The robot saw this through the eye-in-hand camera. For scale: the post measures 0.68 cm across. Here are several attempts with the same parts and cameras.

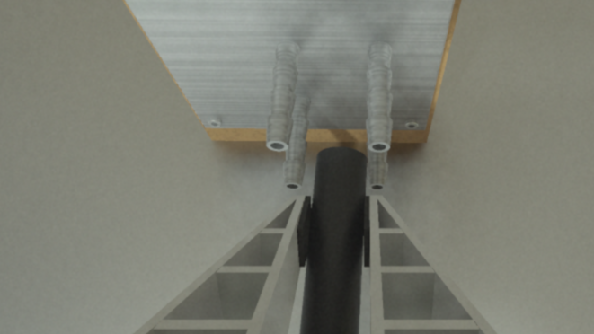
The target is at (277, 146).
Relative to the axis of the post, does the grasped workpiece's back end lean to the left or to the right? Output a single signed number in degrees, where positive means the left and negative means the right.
1
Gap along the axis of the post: 1.9 mm

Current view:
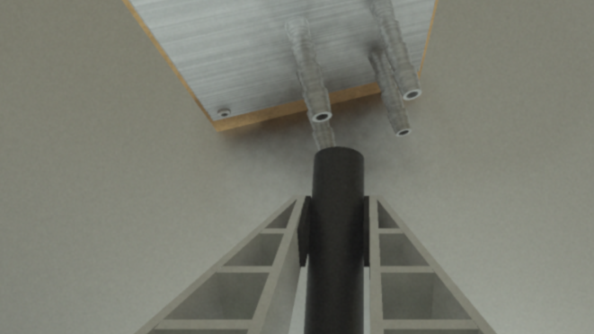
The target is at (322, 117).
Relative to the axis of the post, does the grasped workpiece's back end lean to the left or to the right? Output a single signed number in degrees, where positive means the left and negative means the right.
15
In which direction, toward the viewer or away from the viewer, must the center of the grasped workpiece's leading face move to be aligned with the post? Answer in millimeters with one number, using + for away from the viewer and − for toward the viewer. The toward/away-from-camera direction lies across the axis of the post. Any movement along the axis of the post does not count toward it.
2.7
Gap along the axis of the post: 13.4 mm

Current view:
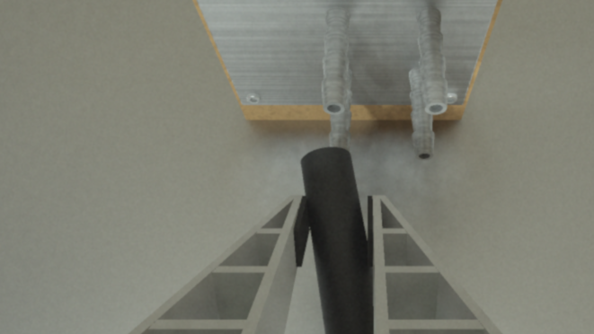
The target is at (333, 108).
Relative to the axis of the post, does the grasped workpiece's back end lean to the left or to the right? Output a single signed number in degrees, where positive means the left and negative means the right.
-11
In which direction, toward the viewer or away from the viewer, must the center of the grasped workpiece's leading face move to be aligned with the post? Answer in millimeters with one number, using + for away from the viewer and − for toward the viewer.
-6.2
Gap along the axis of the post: 10.4 mm

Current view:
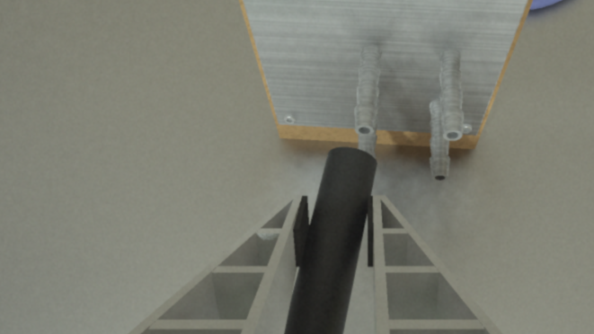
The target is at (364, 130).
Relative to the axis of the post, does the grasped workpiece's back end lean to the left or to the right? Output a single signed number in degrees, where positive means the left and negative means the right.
7
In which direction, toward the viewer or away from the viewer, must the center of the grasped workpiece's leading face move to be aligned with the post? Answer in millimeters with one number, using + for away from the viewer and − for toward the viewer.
10.1
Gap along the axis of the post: 15.5 mm

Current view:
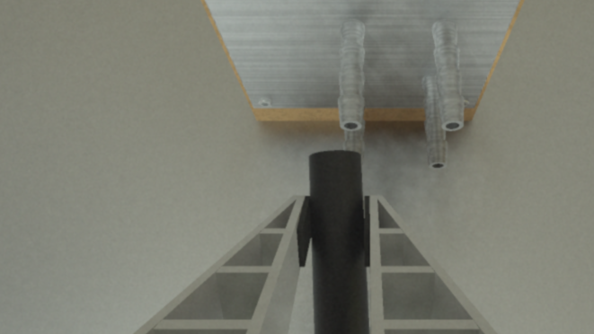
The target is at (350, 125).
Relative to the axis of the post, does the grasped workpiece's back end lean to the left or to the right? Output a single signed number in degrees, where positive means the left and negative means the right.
-4
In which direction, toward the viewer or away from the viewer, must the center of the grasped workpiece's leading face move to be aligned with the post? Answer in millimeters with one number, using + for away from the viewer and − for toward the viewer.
-0.3
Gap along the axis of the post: 7.8 mm

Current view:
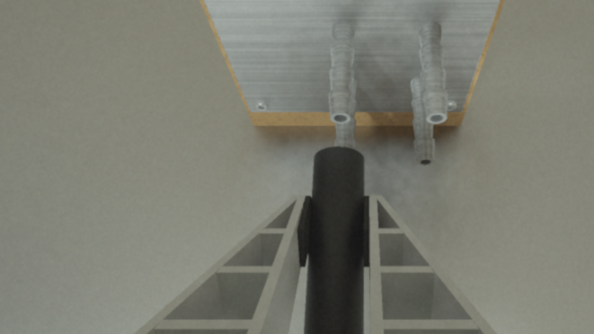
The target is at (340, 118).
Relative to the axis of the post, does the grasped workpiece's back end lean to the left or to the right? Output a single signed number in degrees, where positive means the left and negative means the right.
0
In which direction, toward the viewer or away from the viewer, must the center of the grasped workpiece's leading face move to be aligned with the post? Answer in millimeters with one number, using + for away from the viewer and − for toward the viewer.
0.0
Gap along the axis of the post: 11.5 mm

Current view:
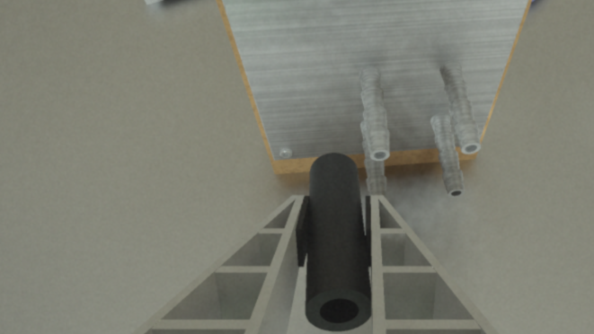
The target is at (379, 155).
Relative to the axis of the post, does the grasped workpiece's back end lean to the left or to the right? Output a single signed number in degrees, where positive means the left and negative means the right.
-1
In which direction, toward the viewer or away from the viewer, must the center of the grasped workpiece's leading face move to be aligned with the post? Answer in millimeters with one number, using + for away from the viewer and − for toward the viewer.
1.7
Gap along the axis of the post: 5.0 mm

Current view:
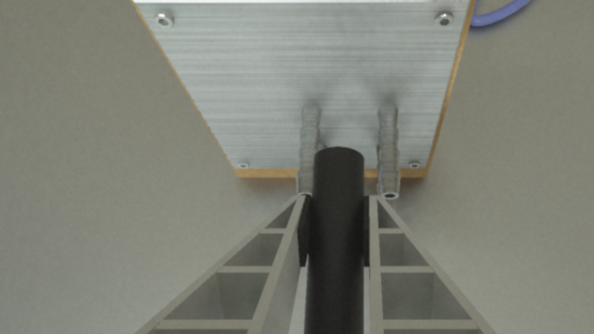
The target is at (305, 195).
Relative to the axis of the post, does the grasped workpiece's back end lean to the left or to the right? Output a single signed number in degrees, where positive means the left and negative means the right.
0
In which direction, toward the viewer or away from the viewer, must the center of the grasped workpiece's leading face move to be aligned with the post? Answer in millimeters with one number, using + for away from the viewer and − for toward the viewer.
25.6
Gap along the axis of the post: 0.1 mm
